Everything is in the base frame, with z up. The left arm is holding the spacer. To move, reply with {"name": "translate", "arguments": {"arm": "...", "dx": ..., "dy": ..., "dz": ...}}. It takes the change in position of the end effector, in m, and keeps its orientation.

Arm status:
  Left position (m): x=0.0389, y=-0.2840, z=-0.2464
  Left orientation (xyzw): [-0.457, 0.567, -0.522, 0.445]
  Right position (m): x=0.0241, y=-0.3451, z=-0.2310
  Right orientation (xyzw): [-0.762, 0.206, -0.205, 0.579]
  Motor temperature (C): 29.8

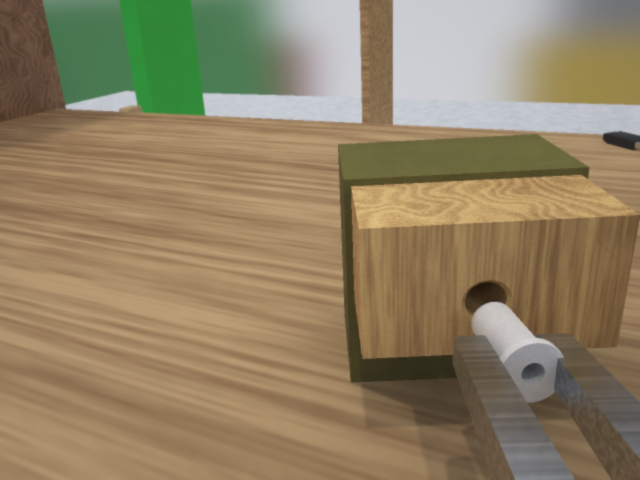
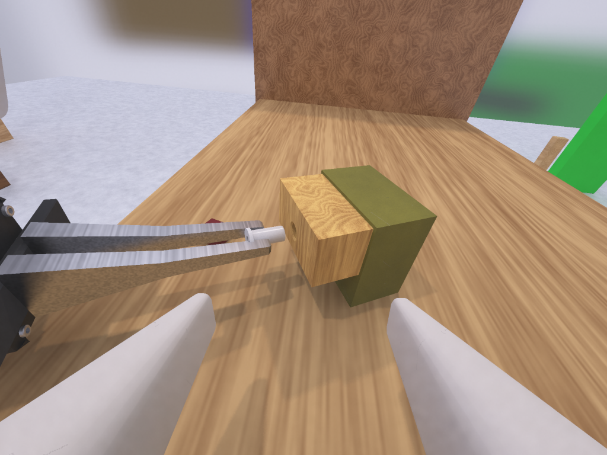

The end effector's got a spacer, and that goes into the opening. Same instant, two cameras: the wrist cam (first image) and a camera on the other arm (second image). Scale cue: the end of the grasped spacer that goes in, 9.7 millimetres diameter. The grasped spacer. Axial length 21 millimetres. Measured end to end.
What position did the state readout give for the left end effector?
x=0.0389, y=-0.2840, z=-0.2464
